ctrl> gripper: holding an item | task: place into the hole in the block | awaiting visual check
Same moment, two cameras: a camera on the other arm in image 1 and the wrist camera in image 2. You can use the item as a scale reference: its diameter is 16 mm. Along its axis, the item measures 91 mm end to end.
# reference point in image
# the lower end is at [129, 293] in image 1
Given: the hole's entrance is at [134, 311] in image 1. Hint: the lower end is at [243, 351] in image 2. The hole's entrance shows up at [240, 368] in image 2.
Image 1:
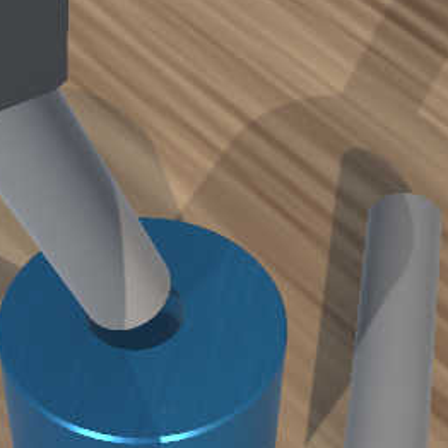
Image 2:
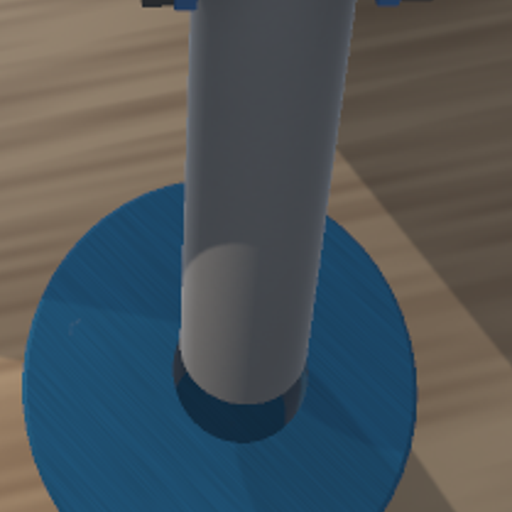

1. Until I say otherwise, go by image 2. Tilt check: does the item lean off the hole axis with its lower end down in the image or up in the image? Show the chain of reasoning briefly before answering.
Lower end at [243, 351]
50 mm back along its center line: [266, 65]
If it were straight, that would be at [277, 223]
The difference has a component of 169.2 px up in the image
At about 9.86 px/mm, that's 169.2 / 9.86 = 17.2 mm
Its tail end leans asin(17.2 / 50) = 20° that way, so its lower end points down in the image
=> Down
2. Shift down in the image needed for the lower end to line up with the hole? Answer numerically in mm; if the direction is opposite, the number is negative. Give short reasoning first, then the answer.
Lower end at [243, 351], hole at [240, 368]
Gap along the axis ≈ 5.2 mm
Pushed straight in, it lands at [240, 361]
Its miss has a component of 7.3 px up in the image
Scale that way ≈ 8.15 px/mm
Offset = 7.3 / 8.15 = 0.9 mm
=> 0.9
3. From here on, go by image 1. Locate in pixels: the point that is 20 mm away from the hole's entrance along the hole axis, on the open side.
[132, 234]
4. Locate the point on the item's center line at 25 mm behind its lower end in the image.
[79, 218]
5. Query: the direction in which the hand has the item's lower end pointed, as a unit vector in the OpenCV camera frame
[0.31, 0.45, 0.84]
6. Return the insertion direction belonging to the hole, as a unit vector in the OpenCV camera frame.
[0.01, 0.62, 0.79]
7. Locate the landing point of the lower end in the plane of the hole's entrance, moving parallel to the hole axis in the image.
[130, 312]
